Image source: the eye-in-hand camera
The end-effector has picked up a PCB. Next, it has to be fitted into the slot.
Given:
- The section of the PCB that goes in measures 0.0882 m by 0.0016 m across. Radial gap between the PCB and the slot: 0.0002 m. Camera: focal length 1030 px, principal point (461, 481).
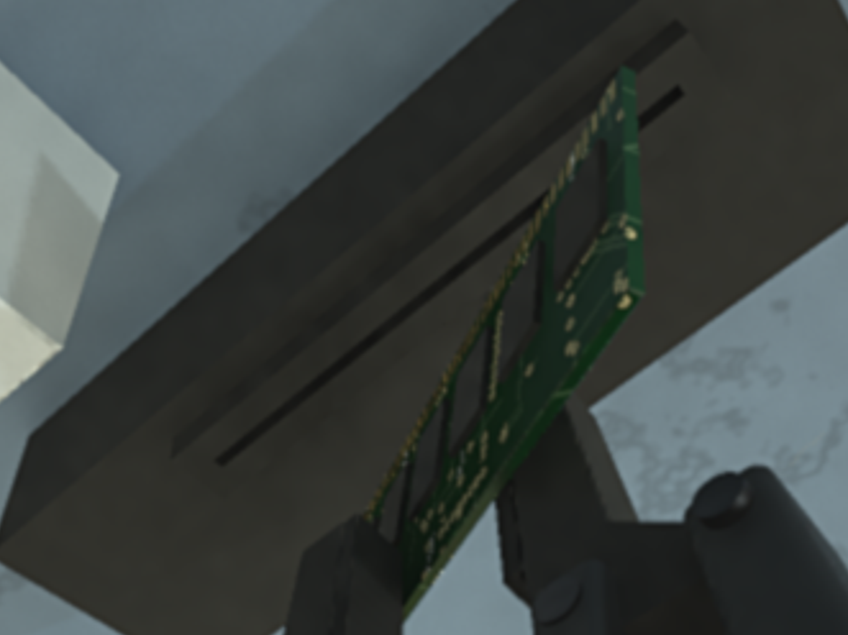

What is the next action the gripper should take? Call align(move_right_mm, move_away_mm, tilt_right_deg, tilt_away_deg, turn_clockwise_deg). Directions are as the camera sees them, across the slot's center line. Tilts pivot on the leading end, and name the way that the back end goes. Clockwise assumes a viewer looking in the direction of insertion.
align(-3.6, -1.9, 14, -8, 28)

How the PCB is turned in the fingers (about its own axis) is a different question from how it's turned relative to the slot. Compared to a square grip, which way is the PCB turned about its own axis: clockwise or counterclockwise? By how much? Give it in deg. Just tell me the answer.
28° counterclockwise
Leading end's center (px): (466, 345)
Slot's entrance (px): (428, 294)
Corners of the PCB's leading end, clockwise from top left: (611, 81), (624, 87), (373, 515), (364, 512)
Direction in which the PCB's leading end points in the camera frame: [0.09, -0.76, 0.65]
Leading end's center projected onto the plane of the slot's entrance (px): (454, 299)
